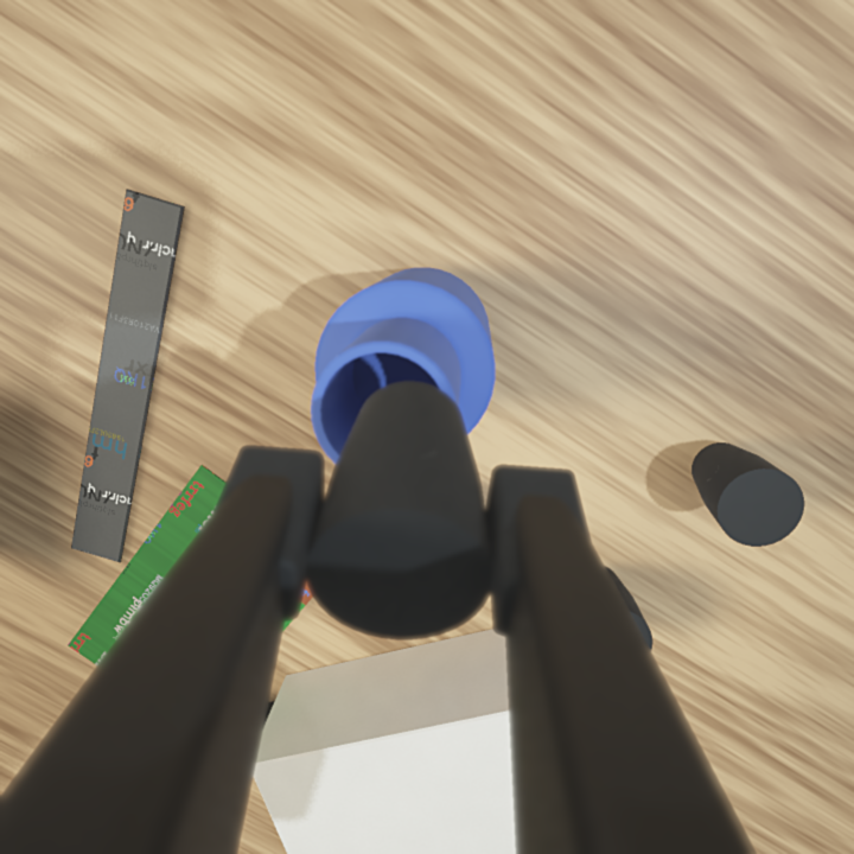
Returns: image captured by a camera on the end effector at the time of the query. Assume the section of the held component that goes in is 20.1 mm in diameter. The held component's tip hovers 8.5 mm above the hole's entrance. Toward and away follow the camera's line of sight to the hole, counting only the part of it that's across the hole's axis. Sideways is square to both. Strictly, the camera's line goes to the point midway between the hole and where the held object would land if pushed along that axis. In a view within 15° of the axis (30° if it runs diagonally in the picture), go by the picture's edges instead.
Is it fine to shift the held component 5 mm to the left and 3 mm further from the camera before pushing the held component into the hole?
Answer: No. Swing the held component's rear end 9.0 degrees to the left and 16.3 degrees nearer to the camera, pivoting on its tip. Then make that move, and guide it straight in.
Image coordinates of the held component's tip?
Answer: (411, 426)
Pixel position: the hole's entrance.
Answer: (383, 415)
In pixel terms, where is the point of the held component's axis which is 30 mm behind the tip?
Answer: (399, 574)
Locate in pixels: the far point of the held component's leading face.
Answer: (392, 464)
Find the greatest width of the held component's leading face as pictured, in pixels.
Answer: 105 px
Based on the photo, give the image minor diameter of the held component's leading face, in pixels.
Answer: 86 px
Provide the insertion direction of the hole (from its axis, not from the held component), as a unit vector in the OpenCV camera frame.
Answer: [0.07, -0.28, 0.96]
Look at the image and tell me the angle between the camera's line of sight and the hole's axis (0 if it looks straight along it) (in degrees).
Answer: 16.9 degrees
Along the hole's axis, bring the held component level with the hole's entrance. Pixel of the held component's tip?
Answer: (415, 412)
